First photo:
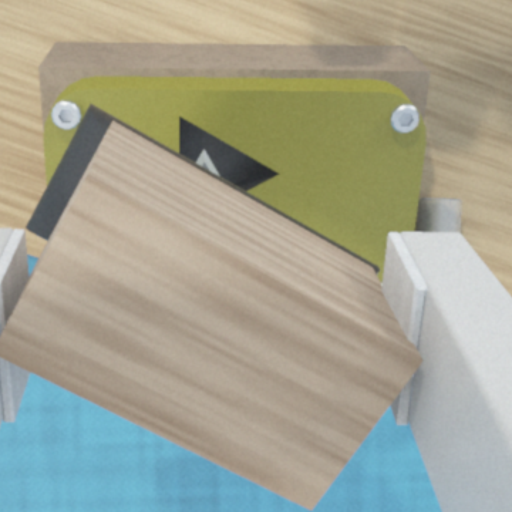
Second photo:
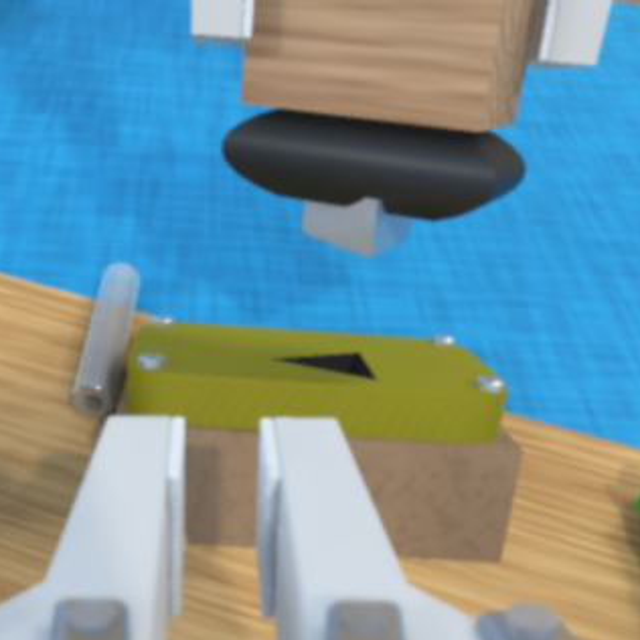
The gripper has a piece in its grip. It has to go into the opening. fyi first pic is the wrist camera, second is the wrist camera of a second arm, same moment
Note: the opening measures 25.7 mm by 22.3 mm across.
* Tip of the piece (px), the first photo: x=203, y=218
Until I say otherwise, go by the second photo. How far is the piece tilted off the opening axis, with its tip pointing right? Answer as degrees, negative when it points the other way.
-1
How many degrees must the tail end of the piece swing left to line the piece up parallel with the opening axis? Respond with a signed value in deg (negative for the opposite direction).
+1
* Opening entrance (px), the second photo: x=335, y=363
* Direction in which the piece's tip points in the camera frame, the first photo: [-0.01, -0.37, 0.93]
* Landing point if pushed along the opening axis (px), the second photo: x=344, y=364
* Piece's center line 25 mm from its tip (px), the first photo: x=205, y=262
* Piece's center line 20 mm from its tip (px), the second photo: x=373, y=145
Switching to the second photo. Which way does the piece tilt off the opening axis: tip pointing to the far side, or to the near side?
Far side
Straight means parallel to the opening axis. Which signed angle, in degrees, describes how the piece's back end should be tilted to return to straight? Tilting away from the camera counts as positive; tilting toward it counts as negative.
+6°
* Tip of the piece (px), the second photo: x=359, y=243
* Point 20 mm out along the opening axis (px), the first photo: x=214, y=207
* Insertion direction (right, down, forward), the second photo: [-0.07, 0.93, 0.37]
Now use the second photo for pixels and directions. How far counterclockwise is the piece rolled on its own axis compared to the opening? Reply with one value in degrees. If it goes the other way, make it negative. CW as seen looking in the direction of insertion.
-29
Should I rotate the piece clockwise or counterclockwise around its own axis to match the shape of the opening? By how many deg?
29 degrees counterclockwise
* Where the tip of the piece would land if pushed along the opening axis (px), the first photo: x=203, y=172
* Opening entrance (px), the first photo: x=212, y=173
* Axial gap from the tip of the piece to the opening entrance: 26.6 mm
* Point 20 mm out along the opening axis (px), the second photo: x=346, y=273
